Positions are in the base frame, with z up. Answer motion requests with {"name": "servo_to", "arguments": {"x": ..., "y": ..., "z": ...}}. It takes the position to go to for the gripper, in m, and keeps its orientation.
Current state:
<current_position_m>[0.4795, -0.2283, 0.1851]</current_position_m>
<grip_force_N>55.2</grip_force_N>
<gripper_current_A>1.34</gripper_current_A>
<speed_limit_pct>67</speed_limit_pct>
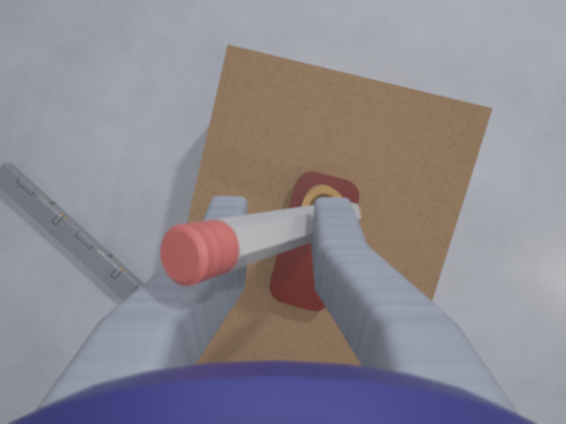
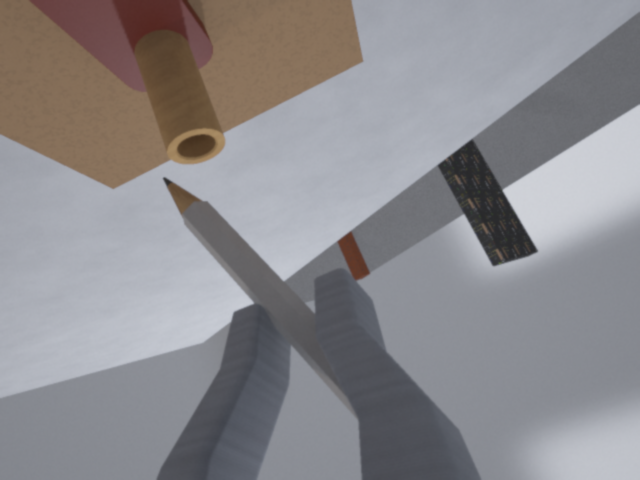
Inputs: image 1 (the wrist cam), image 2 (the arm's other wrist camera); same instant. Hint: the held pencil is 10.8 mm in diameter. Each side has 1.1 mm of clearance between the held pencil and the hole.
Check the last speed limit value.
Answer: 67%
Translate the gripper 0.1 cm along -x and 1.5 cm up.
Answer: {"name": "servo_to", "arguments": {"x": 0.4785, "y": -0.2283, "z": 0.2001}}
